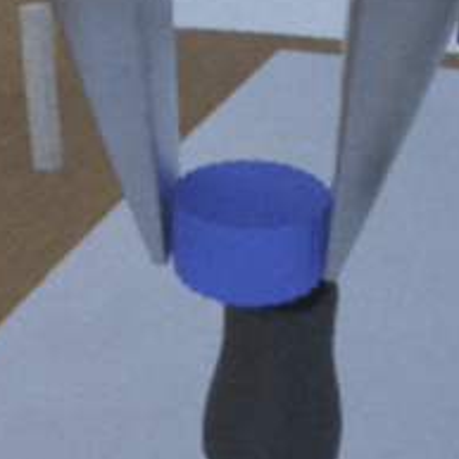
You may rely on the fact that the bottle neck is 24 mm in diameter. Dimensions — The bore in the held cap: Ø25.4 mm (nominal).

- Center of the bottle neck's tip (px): (281, 285)
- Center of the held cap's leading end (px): (248, 262)
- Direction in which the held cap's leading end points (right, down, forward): [-0.02, 0.87, 0.50]
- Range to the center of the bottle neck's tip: 13.7 cm
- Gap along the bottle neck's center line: 9 mm
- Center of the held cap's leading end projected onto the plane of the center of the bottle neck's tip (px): (247, 299)

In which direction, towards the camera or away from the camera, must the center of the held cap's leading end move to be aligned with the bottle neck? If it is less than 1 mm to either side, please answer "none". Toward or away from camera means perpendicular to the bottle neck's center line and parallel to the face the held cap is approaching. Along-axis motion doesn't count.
Away

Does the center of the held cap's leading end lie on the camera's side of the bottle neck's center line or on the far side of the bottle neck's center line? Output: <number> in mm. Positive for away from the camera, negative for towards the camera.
-6
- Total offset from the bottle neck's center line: 9 mm
